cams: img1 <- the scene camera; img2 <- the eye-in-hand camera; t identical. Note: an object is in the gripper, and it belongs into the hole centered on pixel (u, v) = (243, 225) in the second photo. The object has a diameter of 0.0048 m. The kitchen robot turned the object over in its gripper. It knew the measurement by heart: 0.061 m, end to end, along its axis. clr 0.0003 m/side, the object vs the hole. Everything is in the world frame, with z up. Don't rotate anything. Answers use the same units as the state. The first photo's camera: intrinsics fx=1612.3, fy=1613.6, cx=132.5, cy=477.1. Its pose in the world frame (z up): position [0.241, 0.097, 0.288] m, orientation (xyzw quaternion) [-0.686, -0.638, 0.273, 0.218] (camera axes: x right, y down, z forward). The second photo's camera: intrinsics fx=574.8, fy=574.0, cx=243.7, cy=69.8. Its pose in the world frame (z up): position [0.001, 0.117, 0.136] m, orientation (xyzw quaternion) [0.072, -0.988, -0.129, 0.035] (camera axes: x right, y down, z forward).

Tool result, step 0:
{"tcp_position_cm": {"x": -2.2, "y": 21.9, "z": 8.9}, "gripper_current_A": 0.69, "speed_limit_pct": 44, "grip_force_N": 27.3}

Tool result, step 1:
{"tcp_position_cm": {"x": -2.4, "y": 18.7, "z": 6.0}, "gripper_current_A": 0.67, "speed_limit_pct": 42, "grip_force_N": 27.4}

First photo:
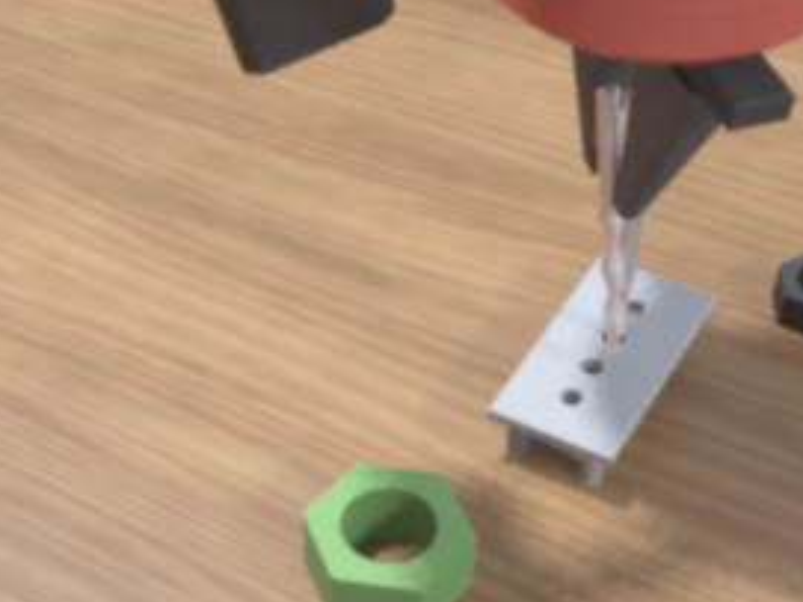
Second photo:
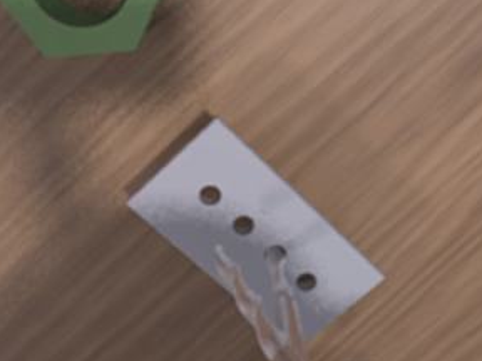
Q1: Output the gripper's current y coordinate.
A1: 18.7 cm
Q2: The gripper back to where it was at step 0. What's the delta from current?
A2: {"x": 0.2, "y": 3.2, "z": 2.9}
